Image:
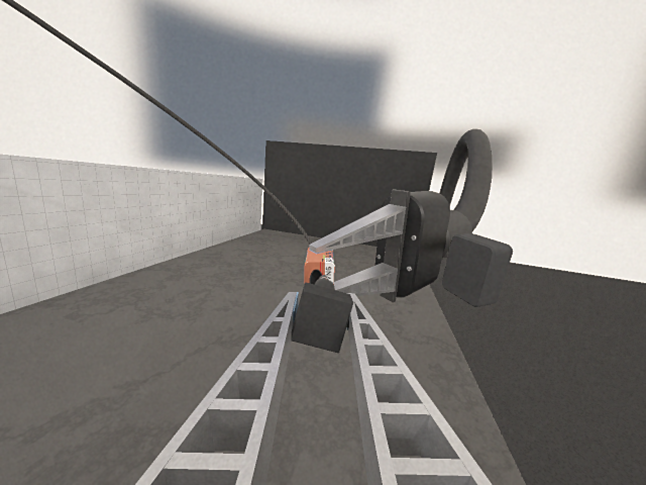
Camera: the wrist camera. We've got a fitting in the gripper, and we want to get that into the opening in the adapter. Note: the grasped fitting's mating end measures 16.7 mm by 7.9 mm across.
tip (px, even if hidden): [321, 286]
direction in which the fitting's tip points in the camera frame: [-0.01, -0.07, 1.00]
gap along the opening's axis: 10.1 mm
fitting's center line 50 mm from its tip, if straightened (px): [320, 334]
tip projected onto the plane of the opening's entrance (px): [321, 279]
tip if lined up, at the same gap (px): [315, 287]
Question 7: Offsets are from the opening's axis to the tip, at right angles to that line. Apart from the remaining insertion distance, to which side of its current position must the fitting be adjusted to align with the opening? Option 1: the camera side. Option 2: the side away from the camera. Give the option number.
2
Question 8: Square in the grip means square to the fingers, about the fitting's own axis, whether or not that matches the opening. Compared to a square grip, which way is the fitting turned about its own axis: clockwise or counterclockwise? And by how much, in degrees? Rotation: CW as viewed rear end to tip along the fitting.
clockwise, 14°
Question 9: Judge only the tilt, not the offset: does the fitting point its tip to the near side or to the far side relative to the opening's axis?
far side
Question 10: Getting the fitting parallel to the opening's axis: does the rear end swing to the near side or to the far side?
far side
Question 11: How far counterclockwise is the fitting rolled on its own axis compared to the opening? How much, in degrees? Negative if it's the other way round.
-14
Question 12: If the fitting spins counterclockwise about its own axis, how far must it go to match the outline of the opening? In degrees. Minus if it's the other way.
14
